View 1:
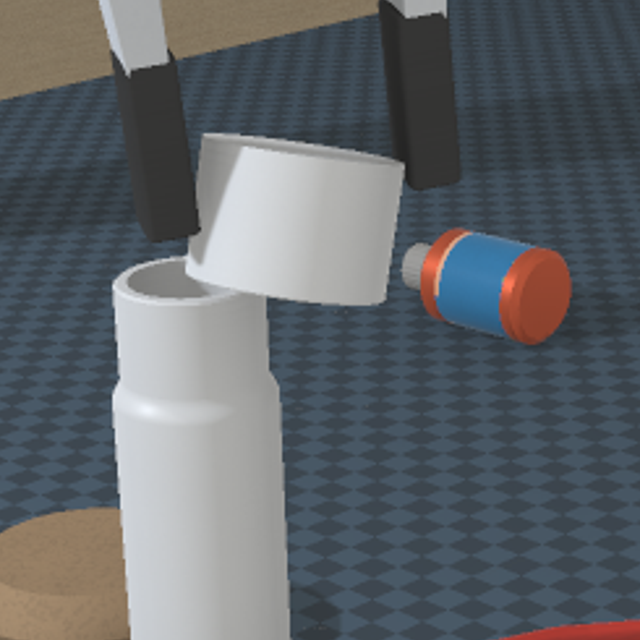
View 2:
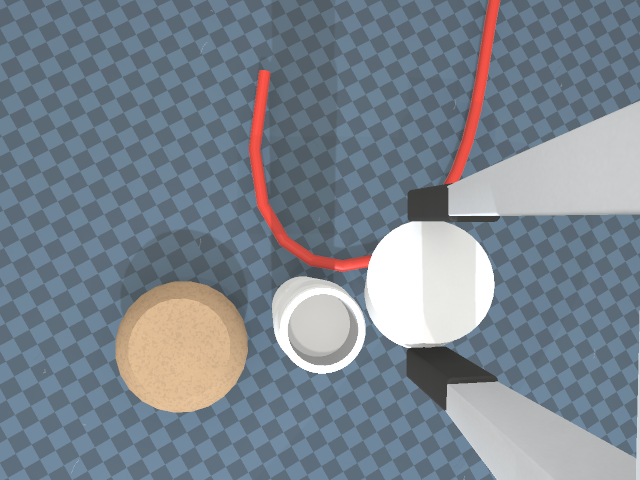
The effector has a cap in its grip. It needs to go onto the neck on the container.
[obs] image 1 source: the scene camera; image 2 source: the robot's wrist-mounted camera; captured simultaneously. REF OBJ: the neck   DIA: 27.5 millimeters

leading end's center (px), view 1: (284, 286)
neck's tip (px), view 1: (188, 278)
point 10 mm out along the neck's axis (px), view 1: (185, 224)
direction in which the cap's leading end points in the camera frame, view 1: [-0.14, 0.96, 0.26]
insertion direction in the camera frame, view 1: [0.03, 0.90, 0.44]
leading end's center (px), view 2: (419, 294)
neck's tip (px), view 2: (323, 329)
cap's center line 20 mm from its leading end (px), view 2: (428, 281)
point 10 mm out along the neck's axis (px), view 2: (326, 333)
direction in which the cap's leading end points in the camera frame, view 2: [0.05, 0.27, 0.96]
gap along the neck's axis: 6.4 mm
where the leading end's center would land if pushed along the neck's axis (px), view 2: (413, 293)
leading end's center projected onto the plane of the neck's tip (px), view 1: (286, 322)
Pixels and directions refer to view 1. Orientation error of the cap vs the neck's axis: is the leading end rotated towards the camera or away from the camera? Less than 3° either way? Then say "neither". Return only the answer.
towards
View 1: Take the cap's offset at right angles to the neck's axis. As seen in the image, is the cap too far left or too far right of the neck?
Too far right
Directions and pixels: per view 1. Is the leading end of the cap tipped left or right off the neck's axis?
left
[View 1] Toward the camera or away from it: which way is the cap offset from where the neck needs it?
Toward
